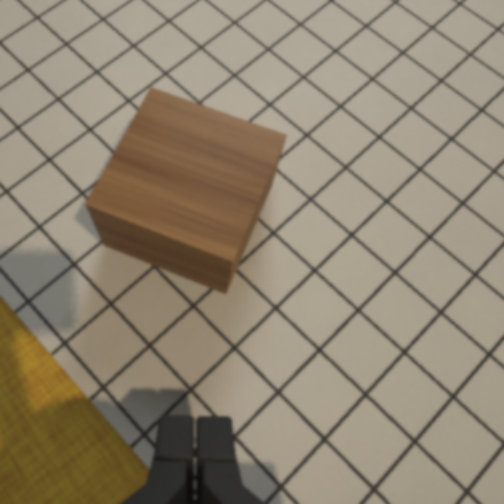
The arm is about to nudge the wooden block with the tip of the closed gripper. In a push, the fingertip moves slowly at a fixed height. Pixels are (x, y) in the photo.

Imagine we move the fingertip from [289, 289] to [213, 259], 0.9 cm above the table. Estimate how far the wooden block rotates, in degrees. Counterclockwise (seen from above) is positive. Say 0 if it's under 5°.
-20

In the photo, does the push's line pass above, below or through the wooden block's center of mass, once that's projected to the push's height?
Below it

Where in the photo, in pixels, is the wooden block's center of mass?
[189, 193]
